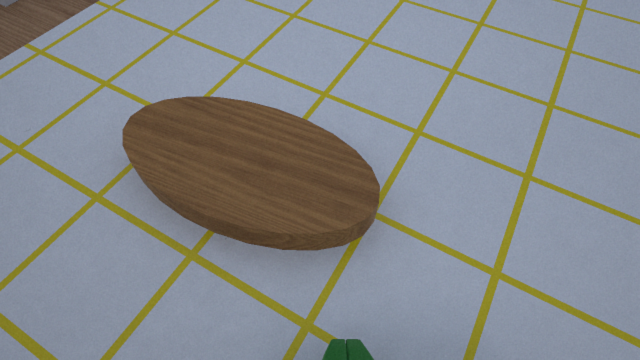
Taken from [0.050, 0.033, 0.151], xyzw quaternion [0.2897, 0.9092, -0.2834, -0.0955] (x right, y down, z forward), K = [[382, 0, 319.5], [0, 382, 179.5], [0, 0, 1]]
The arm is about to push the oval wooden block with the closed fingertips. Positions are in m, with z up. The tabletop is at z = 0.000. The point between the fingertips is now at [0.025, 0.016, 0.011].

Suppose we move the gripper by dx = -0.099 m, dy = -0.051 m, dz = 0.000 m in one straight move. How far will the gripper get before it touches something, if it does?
All the way

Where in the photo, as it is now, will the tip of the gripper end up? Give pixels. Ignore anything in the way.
[442, 130]

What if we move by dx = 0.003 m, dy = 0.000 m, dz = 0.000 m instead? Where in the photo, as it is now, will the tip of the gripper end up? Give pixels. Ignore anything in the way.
[337, 350]

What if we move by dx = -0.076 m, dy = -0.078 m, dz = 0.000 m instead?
[369, 116]

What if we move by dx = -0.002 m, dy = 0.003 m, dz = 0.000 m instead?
[355, 345]
